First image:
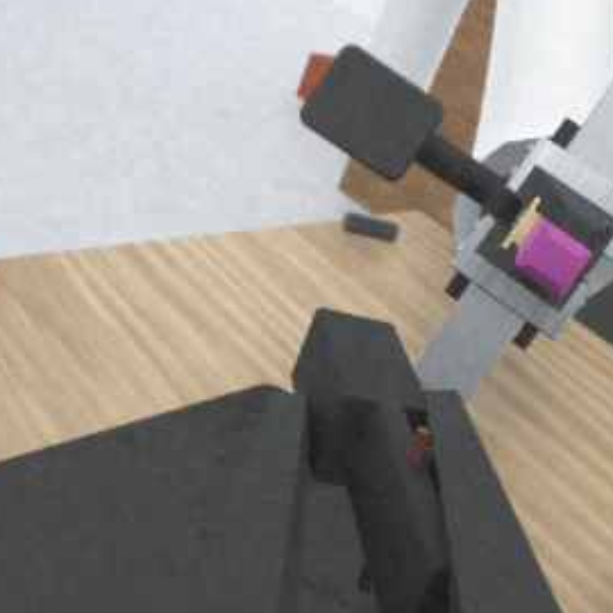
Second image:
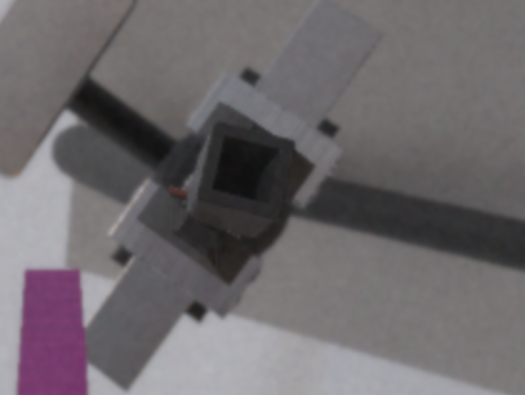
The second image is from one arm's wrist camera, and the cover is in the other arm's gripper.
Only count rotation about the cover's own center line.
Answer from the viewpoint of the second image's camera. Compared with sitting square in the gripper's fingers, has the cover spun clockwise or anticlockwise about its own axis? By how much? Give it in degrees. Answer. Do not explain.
anticlockwise, 22 deg
